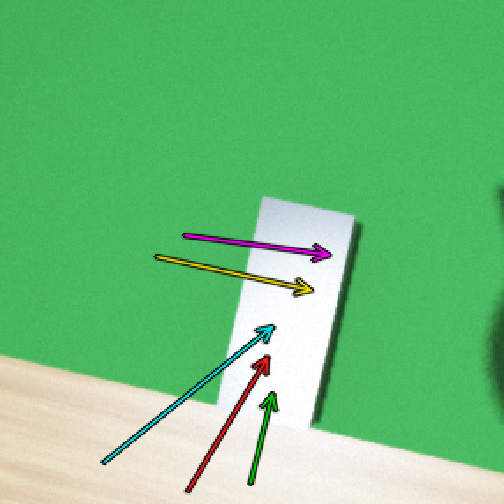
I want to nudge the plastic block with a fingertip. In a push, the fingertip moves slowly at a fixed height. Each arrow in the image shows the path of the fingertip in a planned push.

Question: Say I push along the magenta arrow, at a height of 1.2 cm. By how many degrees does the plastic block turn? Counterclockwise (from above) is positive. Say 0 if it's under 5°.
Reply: -47
